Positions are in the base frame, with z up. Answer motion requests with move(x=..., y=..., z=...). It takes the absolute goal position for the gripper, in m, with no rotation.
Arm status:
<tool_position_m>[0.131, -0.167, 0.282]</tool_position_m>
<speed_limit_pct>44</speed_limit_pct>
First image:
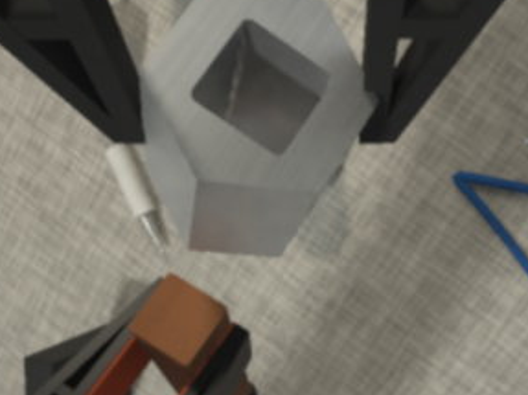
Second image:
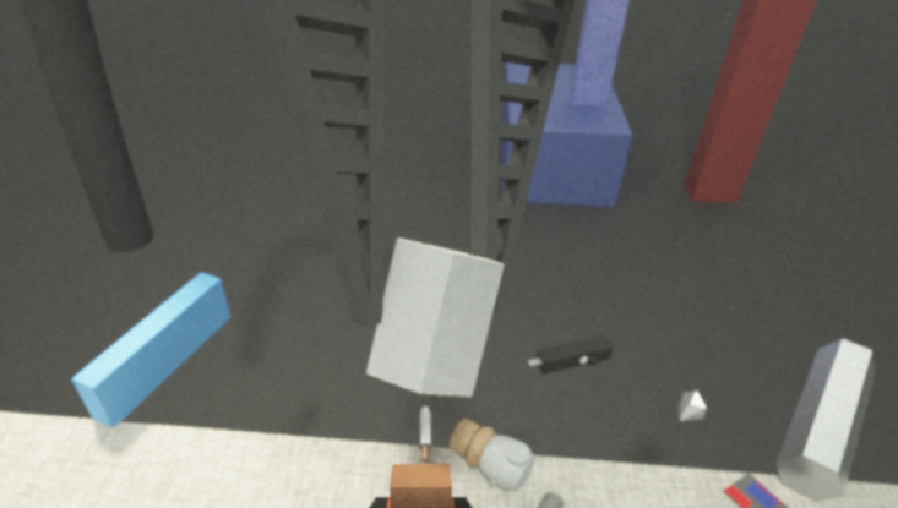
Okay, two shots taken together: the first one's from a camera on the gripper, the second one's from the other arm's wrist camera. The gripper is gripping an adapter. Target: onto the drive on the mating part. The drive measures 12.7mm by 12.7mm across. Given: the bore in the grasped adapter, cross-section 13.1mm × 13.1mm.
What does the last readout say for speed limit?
44%
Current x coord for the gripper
0.131 m
